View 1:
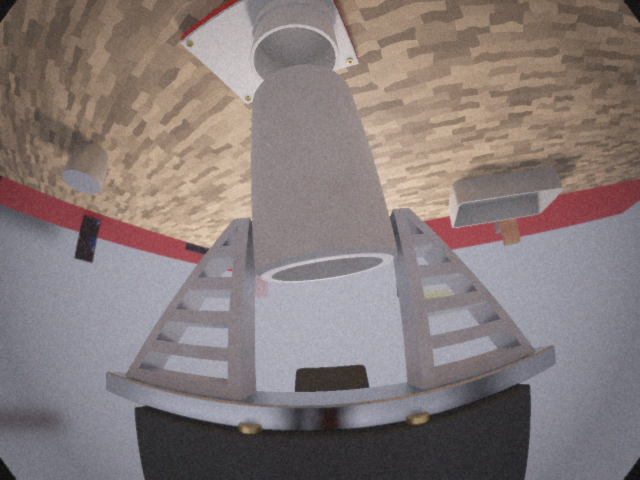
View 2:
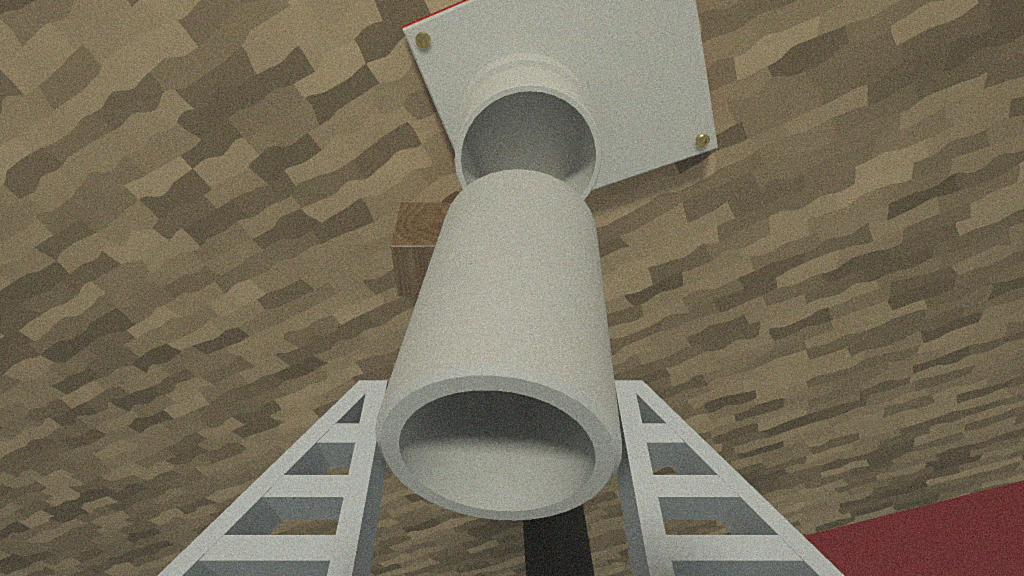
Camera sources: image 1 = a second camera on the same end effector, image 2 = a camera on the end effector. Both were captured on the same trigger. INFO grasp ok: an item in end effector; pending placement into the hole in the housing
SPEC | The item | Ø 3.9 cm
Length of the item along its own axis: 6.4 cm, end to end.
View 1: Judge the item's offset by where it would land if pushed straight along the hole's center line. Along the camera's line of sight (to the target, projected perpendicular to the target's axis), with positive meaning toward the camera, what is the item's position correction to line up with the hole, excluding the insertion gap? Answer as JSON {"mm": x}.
{"mm": -6.5}

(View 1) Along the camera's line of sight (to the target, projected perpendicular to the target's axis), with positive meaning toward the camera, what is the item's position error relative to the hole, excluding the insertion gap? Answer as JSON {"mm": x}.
{"mm": 6.5}

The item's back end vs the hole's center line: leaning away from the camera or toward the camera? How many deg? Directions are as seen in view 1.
toward, 4.2°

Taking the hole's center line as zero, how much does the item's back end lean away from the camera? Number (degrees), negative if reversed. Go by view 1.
-4.2

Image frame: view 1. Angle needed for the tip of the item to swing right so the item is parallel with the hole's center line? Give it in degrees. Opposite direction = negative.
4.5

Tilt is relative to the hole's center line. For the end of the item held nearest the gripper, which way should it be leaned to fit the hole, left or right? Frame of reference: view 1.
left
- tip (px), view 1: (302, 105)
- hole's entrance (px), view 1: (294, 61)
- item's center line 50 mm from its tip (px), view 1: (320, 223)
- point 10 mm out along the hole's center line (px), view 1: (294, 71)
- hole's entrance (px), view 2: (528, 161)
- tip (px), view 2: (519, 241)
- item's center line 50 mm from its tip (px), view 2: (503, 389)
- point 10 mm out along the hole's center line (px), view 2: (529, 172)
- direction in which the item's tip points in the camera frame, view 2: [0.08, -0.60, 0.80]
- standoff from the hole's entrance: 41.2 mm
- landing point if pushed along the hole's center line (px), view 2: (515, 179)
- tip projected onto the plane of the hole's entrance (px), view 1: (301, 51)
